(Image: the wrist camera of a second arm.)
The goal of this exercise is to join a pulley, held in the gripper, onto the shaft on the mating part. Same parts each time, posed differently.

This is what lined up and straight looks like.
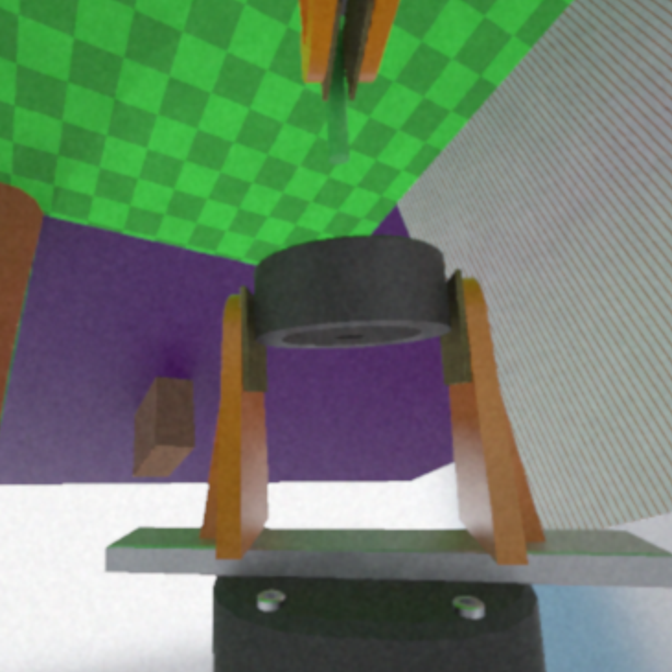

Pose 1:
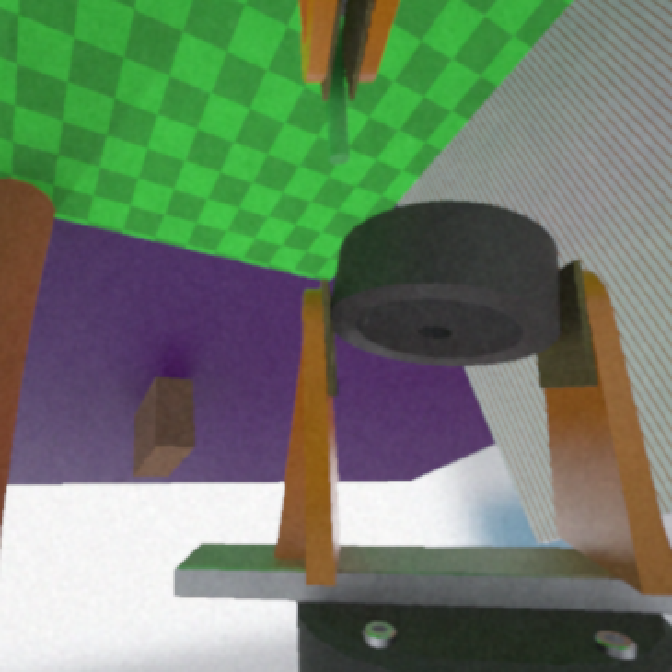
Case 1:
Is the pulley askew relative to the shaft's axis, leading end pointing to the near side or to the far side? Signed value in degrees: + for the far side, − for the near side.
13.8

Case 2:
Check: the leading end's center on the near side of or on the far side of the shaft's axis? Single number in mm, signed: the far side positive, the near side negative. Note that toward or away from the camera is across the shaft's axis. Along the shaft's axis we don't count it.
-3.5

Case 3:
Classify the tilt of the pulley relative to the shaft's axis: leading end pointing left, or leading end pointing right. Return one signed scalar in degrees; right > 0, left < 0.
9.2

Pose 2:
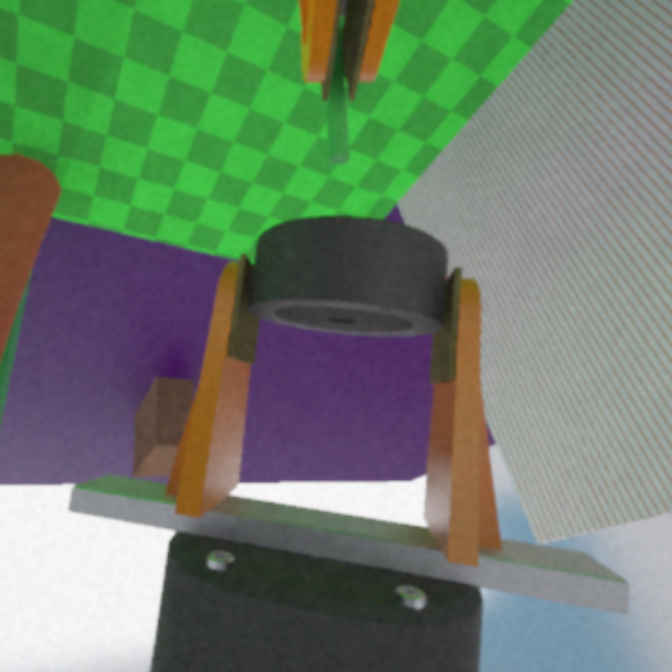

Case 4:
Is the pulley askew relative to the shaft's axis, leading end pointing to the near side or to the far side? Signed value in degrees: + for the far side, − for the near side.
0.0

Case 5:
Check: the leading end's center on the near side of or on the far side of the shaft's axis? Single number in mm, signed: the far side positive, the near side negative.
-1.1

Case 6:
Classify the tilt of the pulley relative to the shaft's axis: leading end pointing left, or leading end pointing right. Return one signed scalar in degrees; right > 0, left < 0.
8.8

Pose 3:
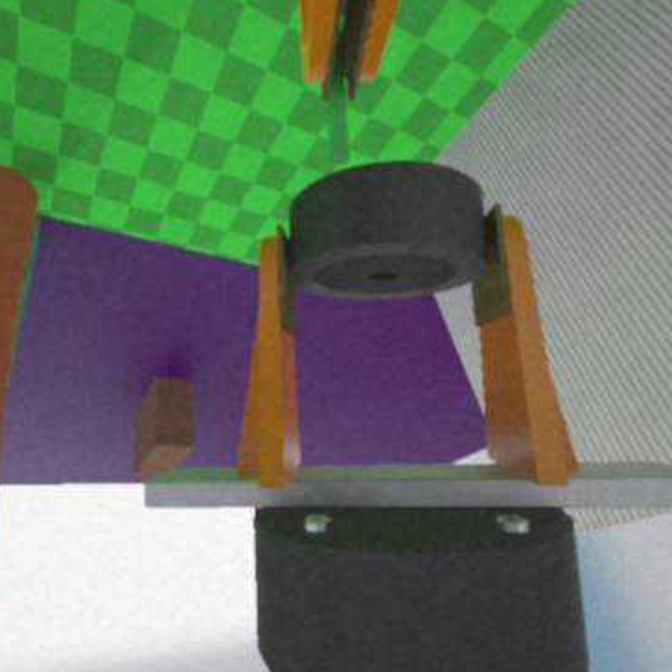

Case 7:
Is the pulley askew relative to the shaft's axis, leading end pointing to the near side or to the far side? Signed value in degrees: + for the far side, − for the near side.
1.5

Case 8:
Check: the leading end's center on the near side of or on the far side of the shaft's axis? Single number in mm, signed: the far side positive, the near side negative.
-0.1

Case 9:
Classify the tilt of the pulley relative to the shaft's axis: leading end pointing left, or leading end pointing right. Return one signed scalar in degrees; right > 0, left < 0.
2.9

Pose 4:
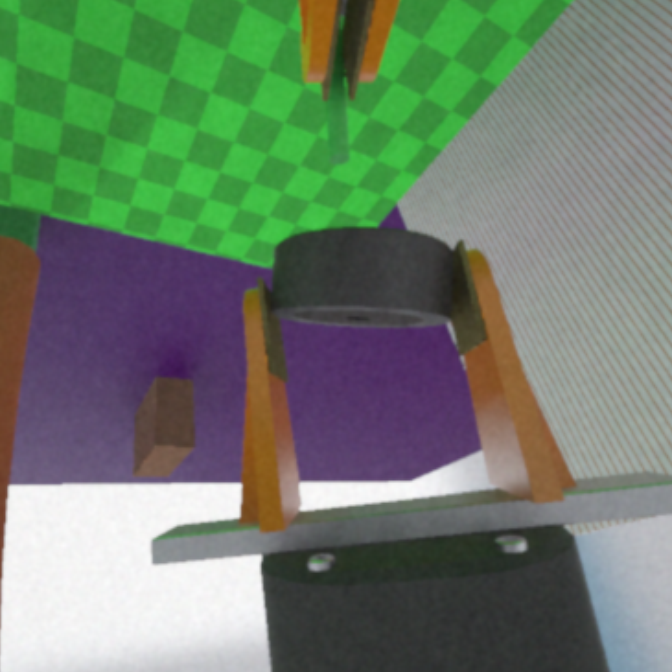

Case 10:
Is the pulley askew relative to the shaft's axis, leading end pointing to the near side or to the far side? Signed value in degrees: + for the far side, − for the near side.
-3.4

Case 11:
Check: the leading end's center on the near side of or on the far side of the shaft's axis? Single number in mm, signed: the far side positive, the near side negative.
7.2

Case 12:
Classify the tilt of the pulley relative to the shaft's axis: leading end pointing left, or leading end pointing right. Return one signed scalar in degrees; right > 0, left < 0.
6.2

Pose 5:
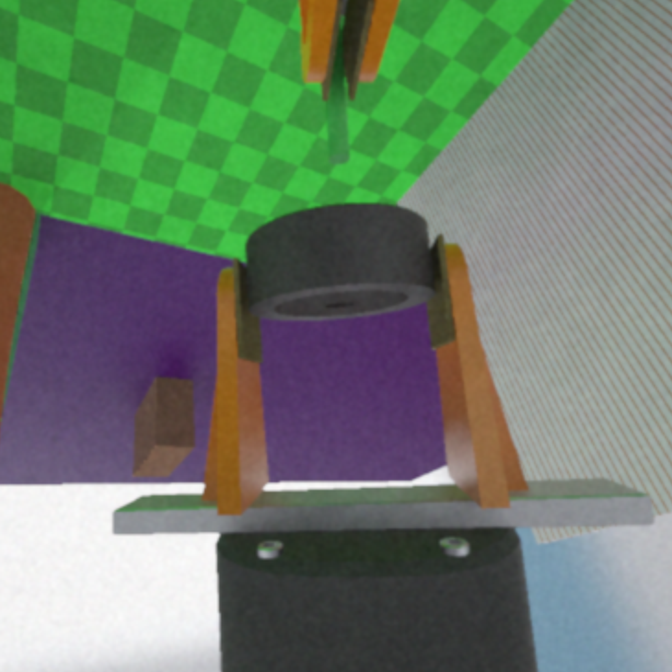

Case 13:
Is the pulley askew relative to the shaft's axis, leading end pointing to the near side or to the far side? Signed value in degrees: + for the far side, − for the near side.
-1.5

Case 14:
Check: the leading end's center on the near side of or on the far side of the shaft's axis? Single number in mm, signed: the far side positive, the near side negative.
2.5

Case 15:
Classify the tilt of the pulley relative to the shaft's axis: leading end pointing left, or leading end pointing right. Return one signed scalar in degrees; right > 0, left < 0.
-1.6

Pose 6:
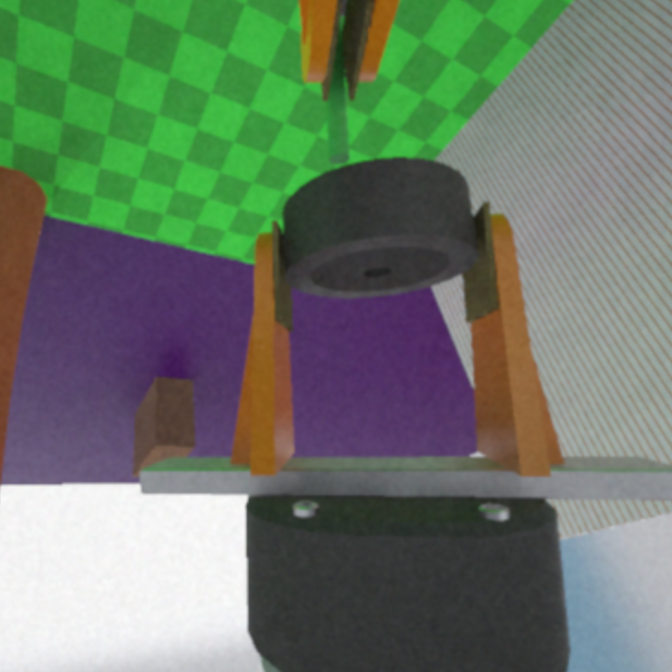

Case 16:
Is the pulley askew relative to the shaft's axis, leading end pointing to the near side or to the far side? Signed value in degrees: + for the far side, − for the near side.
2.5

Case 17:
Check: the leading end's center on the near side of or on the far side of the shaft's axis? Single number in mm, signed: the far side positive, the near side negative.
2.1

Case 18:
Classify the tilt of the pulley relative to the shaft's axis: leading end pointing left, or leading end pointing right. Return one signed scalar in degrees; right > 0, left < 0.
-1.1

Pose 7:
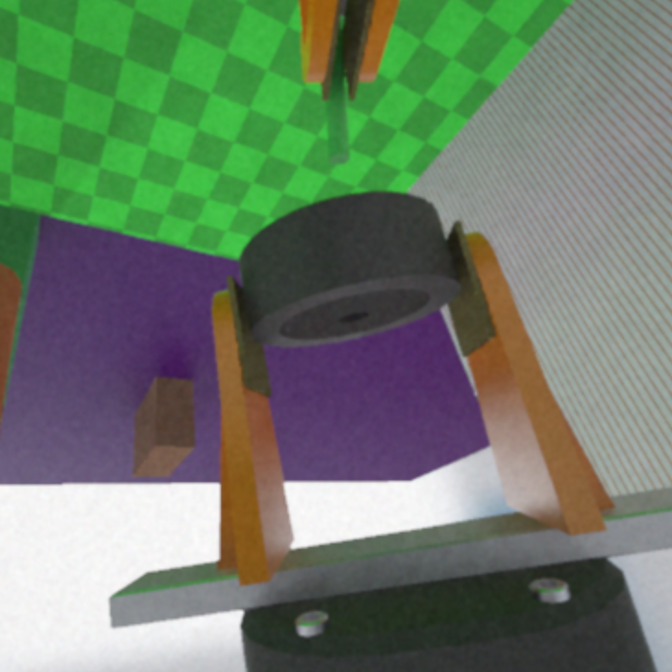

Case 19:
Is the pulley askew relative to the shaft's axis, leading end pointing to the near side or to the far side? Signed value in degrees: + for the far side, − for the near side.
4.6

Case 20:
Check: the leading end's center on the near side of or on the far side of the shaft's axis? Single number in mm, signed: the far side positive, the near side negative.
-8.2

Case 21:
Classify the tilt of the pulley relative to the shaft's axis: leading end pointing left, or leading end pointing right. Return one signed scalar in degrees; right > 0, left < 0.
-9.1
